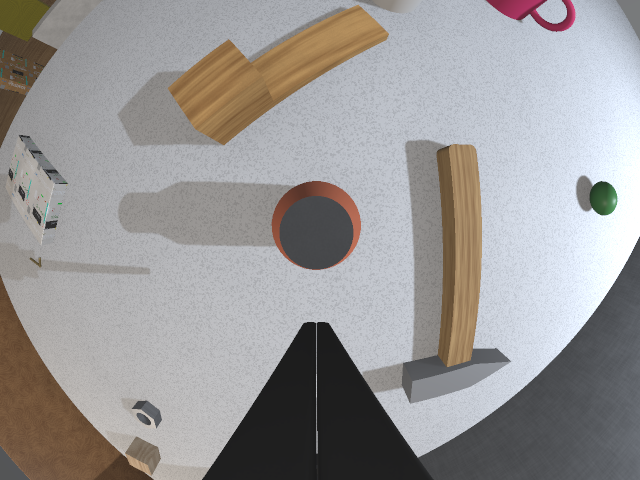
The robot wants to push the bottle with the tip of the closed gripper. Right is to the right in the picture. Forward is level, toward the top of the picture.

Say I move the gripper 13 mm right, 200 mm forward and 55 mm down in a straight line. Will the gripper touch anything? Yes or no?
Yes
